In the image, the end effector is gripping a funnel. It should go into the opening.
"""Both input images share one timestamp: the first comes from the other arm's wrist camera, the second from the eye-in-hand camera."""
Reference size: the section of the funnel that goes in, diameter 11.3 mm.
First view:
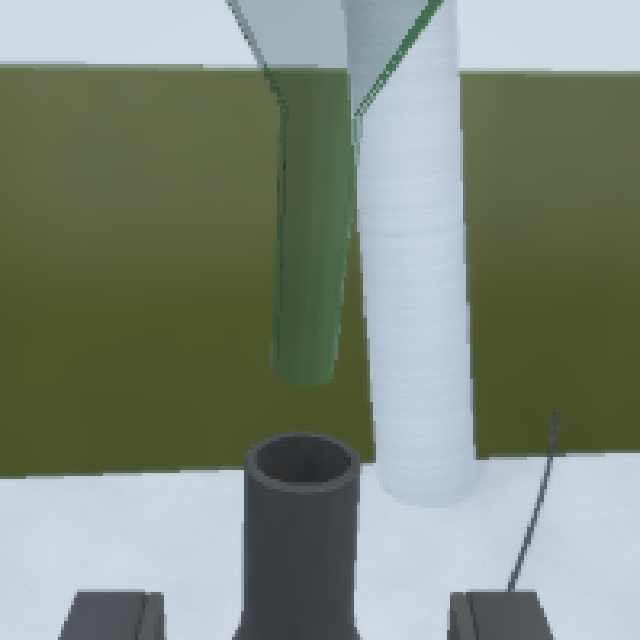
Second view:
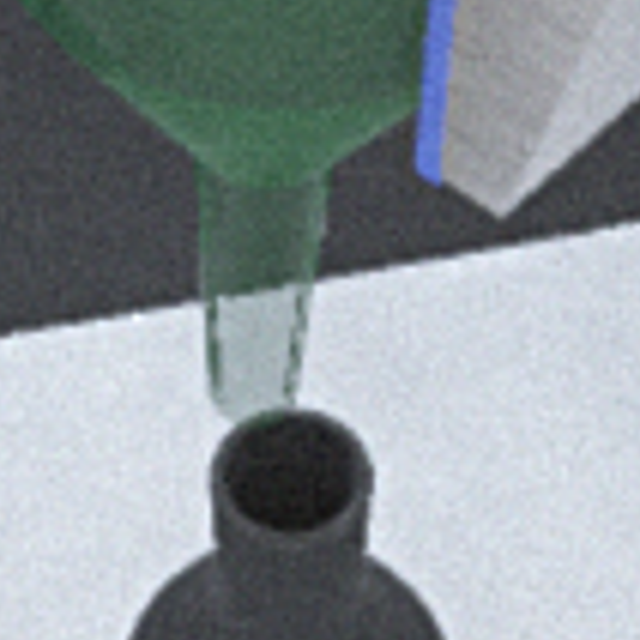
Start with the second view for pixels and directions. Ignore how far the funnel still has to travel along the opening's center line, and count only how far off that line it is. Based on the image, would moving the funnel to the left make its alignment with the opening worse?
Yes
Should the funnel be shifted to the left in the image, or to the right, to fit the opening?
It should be shifted to the right.
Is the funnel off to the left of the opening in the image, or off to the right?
It's off to the left.
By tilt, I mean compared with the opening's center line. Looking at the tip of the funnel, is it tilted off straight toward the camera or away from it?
Away
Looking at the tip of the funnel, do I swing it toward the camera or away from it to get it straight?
Toward
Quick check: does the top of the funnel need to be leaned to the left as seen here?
Yes.
